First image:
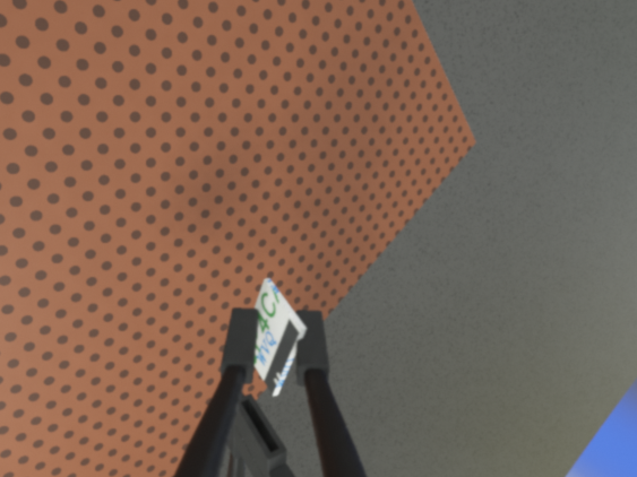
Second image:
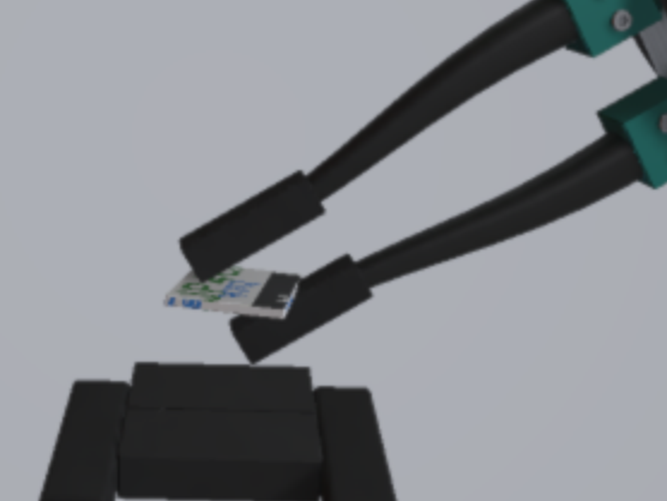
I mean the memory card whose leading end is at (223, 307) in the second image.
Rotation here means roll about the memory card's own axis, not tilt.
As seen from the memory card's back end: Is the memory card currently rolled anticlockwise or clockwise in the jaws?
Anticlockwise

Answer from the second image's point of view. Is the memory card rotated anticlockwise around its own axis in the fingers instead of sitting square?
No

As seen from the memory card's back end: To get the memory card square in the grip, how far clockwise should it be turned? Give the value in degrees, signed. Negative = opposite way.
32
